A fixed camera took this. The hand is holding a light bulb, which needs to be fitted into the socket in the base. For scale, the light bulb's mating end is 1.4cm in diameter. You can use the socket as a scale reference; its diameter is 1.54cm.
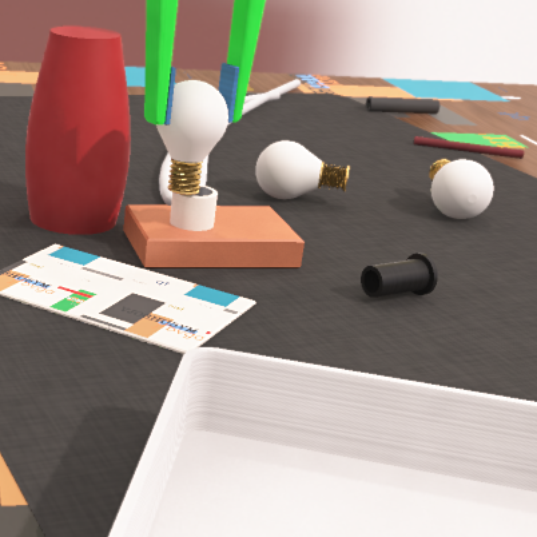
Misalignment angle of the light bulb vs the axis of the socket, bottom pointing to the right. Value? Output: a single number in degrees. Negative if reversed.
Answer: 0
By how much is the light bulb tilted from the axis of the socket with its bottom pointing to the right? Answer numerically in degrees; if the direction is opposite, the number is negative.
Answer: 0
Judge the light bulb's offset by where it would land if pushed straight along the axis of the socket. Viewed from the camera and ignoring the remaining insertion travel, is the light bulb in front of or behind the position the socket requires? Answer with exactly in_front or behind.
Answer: in_front
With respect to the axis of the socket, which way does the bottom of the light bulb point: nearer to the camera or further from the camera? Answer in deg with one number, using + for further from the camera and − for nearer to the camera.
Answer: -2
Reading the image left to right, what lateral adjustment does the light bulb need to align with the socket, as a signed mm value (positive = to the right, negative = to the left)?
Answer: +5 mm
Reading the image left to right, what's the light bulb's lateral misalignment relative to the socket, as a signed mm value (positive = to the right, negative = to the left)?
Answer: -5 mm
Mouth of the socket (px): (195, 190)
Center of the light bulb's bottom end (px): (183, 190)
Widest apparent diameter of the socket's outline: 36 px
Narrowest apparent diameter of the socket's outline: 10 px
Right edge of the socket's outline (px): (213, 192)
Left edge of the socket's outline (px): (177, 188)
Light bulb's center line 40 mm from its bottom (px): (194, 96)
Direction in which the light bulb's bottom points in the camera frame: [-0.09, 0.94, 0.33]
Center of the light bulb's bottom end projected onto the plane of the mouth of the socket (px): (182, 194)
